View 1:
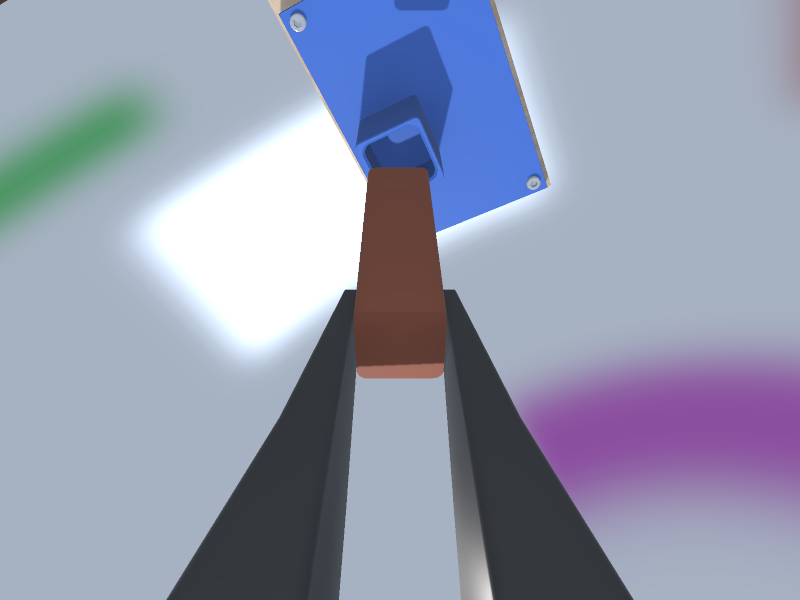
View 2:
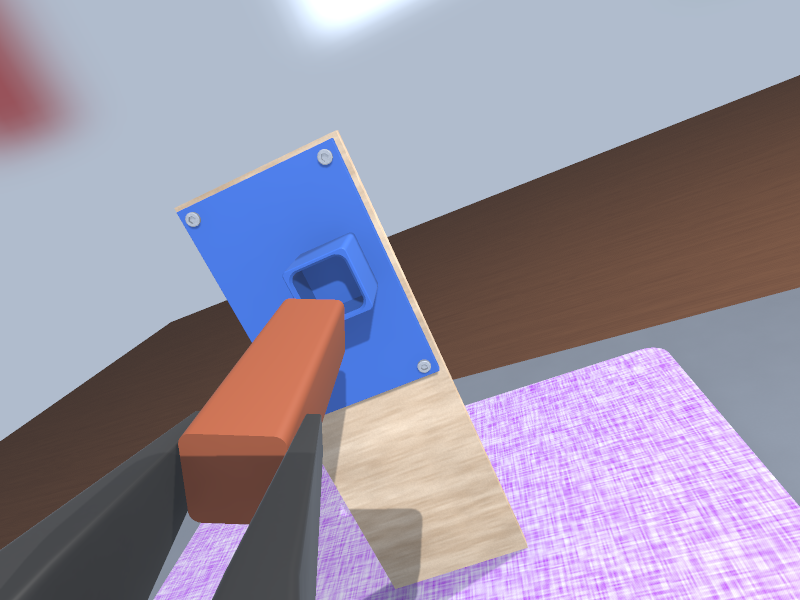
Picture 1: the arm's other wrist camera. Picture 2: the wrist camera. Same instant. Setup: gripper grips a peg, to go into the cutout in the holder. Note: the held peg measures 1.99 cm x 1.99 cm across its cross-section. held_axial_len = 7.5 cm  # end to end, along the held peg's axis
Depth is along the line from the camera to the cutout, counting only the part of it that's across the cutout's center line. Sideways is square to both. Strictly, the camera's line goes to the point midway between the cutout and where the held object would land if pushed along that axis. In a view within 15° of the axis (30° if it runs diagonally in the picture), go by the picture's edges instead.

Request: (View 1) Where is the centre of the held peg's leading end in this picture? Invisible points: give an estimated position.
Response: (398, 195)
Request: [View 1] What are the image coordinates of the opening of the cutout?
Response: (400, 162)
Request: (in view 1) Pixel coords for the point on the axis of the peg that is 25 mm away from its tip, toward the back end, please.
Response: (398, 232)
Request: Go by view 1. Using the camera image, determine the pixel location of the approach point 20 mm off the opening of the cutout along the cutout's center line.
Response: (401, 183)
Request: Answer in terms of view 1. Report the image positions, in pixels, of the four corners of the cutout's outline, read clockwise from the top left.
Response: (361, 148), (415, 123), (438, 175), (387, 197)
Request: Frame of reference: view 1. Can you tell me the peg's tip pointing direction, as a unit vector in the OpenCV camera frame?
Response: [-0.01, -0.61, 0.80]
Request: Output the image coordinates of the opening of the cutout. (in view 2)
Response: (327, 291)
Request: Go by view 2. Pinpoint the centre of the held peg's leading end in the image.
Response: (314, 328)
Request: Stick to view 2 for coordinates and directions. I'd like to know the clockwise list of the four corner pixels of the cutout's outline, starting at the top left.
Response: (288, 276), (341, 253), (366, 305), (315, 327)
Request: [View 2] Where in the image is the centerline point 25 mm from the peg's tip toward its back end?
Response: (297, 361)
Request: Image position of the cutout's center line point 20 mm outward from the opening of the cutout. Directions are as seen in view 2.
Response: (318, 309)
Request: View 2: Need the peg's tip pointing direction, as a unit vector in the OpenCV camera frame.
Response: [0.03, -0.32, 0.95]
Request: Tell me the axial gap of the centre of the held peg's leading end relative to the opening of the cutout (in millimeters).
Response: 33.2
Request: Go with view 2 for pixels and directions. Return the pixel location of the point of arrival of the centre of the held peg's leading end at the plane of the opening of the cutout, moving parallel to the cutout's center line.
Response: (330, 295)
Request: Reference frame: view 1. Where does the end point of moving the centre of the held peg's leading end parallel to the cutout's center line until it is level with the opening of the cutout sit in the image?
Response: (397, 157)
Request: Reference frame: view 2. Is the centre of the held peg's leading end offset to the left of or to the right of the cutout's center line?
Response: right
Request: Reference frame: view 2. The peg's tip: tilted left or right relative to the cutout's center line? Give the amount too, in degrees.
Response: 0°
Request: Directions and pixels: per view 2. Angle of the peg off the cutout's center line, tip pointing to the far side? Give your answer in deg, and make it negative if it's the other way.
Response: 0
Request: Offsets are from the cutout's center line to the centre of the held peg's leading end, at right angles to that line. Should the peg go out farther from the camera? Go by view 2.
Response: No
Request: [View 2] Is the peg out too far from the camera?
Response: Yes
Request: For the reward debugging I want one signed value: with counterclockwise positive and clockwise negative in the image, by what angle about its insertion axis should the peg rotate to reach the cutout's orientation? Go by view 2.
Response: 25°
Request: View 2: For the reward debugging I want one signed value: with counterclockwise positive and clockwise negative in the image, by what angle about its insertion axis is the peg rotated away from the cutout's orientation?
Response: -25°
